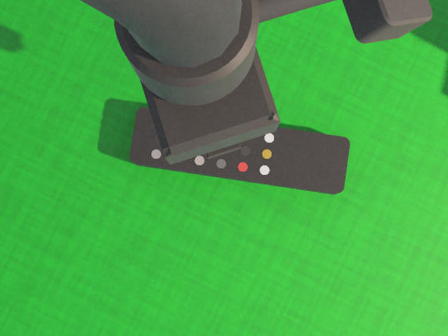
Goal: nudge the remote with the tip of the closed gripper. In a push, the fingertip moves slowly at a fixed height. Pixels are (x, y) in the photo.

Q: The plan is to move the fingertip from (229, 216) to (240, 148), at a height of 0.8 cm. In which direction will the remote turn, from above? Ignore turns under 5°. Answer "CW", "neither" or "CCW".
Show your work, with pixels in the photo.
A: In the photo, it goes mostly up.
The center of mass is at (239, 151).
The push's line passes through the center of mass.
Pushing up, through the center of mass, slides it with almost no turn.
Answer: neither
